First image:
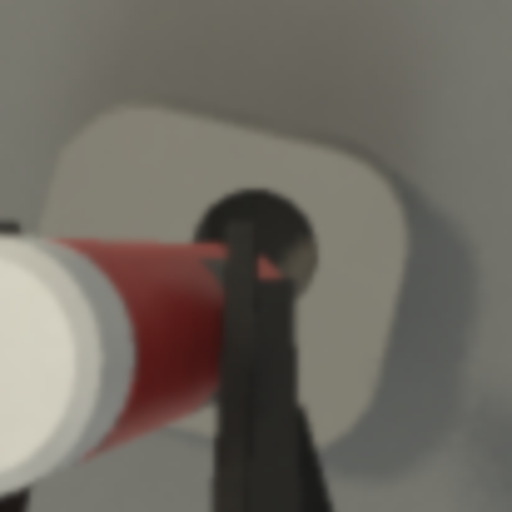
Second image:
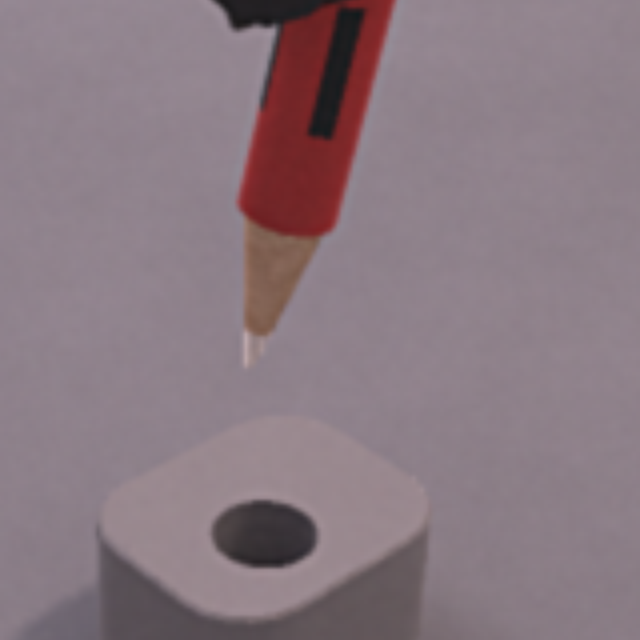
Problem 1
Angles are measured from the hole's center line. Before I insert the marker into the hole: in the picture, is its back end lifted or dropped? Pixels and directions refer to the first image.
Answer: Lifted
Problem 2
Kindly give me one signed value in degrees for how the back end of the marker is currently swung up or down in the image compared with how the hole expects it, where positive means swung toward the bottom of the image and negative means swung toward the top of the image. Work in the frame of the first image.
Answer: -8°
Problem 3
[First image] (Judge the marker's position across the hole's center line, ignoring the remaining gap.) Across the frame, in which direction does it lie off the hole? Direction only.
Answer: right
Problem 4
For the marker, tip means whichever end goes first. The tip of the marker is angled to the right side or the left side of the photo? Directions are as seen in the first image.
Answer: It is angled to the right side.
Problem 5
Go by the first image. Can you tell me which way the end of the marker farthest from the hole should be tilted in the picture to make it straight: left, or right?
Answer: Right
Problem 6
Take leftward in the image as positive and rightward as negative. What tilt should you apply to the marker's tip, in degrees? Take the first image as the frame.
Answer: 6°
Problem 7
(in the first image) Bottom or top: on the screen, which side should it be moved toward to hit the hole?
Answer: top
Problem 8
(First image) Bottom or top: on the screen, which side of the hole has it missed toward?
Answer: bottom
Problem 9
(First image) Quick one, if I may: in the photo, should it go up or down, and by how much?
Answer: Up, 2 mm
